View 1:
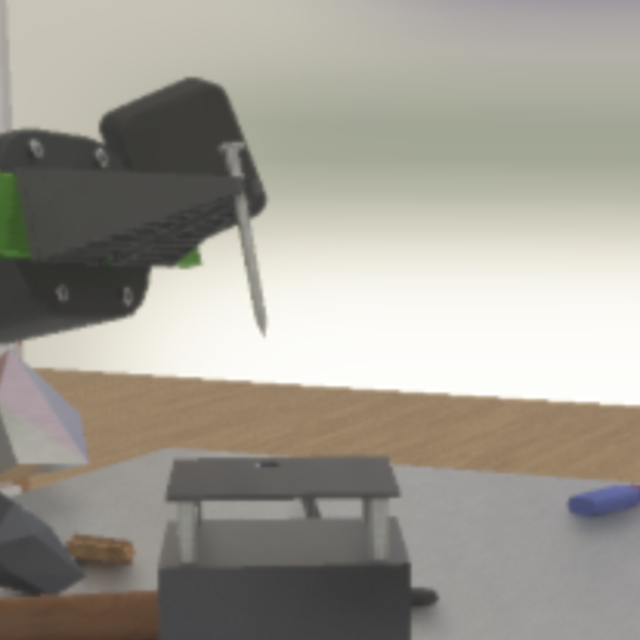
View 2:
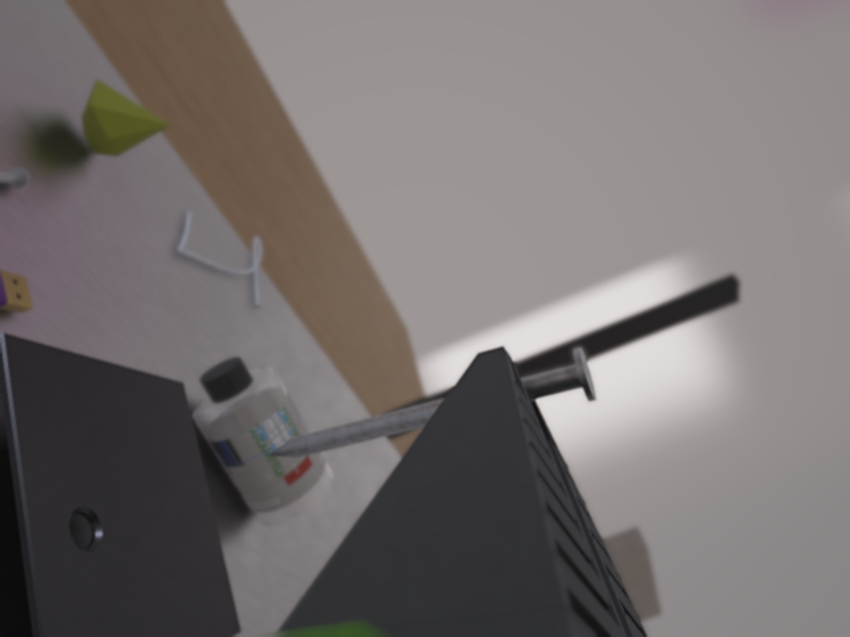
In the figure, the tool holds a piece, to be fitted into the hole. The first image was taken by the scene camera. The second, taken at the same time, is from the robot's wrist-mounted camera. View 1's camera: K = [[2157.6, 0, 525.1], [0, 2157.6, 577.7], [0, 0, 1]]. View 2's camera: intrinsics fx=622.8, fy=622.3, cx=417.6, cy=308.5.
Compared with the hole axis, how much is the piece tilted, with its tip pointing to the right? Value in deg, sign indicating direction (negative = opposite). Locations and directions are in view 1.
+9
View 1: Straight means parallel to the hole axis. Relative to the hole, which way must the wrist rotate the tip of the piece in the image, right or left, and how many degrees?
Left, 9 degrees
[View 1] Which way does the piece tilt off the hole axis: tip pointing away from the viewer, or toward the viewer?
Toward
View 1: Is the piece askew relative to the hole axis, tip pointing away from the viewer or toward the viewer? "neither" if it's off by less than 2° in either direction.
Toward
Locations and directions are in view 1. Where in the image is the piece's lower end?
(264, 339)
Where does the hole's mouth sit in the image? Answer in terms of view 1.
(266, 464)
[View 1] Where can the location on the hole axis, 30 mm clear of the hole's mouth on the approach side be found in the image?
(264, 357)
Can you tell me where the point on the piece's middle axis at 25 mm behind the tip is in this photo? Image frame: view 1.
(248, 249)
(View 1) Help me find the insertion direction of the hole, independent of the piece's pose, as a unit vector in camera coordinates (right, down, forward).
[-0.01, 0.97, 0.23]
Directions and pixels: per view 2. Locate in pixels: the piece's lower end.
(269, 454)
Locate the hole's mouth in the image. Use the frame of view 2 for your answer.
(86, 528)
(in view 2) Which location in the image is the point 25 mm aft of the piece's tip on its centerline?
(404, 420)
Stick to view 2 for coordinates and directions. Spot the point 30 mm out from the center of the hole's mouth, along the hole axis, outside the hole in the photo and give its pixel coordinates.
(242, 466)
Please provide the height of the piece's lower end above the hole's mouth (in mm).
35.0 mm
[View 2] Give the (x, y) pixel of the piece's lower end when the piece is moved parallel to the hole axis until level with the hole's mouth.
(86, 527)
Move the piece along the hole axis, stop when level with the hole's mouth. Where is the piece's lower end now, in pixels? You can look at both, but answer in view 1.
(267, 464)
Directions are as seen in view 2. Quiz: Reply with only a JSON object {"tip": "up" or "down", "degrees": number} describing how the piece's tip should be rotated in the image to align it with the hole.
{"tip": "down", "degrees": 6}
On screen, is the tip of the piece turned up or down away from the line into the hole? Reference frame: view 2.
up
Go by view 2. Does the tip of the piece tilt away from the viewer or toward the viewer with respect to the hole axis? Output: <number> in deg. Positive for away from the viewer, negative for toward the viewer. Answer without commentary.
+13
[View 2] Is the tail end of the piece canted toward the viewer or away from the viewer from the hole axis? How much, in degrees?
Toward, 13°
